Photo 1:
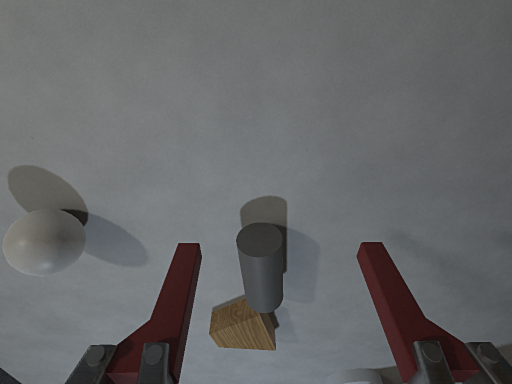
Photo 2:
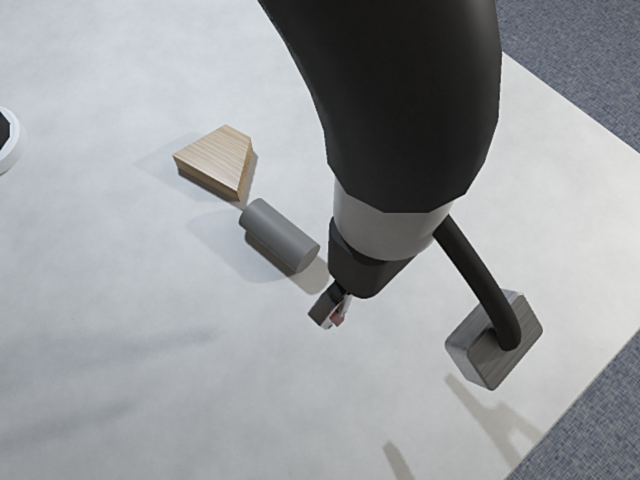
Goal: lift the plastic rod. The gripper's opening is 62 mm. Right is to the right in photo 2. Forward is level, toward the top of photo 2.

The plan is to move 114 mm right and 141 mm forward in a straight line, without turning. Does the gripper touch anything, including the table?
No
